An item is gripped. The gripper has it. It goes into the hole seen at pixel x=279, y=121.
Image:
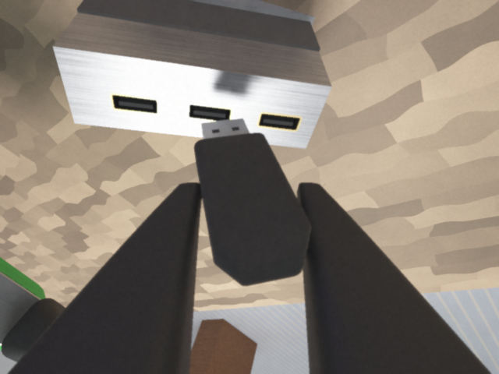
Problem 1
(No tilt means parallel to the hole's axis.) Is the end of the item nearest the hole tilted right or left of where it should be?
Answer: left
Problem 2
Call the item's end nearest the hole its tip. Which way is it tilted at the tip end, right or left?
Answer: left
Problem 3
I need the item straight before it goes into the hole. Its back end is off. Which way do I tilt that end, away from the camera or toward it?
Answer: Away from the camera.
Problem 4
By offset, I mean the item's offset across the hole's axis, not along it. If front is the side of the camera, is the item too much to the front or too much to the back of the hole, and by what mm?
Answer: Too much to the front, 6.7 mm.
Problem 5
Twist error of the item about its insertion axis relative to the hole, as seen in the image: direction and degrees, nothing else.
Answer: counterclockwise 9°
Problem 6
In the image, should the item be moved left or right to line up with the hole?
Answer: Right
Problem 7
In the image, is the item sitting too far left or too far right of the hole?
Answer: Left
